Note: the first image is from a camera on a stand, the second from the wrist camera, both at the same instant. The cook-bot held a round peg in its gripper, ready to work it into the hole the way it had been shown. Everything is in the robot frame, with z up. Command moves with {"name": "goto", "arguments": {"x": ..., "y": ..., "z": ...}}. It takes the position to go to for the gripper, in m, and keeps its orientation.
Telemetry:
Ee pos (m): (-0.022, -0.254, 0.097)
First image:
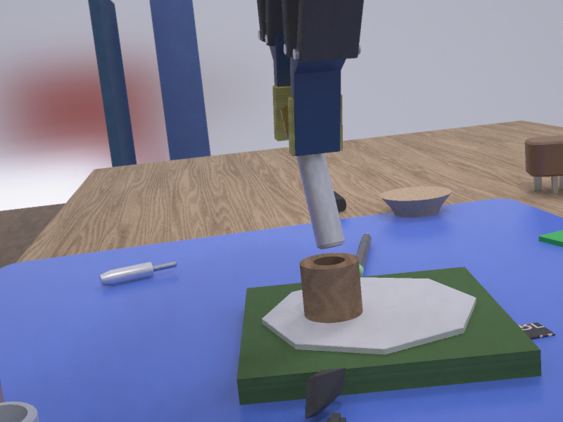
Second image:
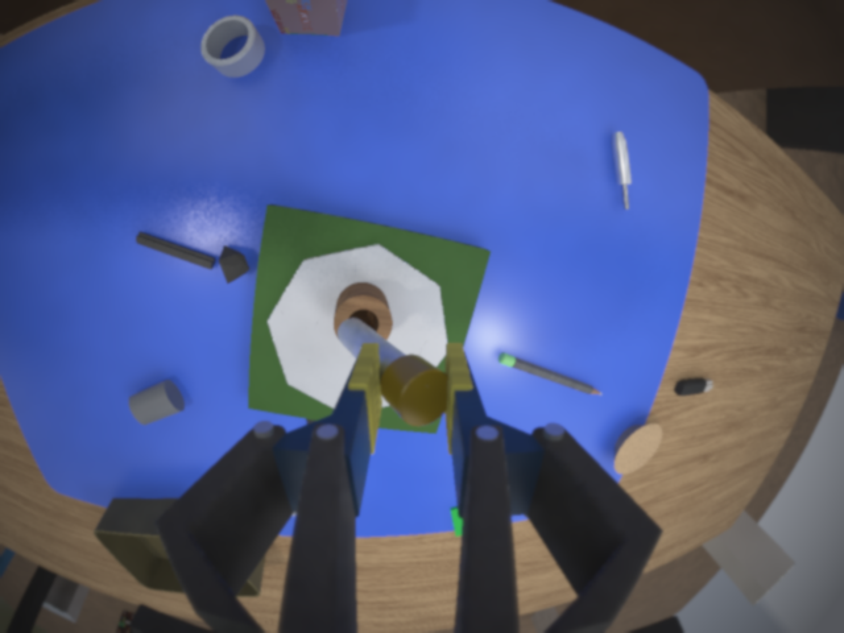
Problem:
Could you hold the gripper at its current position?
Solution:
{"name": "goto", "arguments": {"x": -0.022, "y": -0.254, "z": 0.097}}
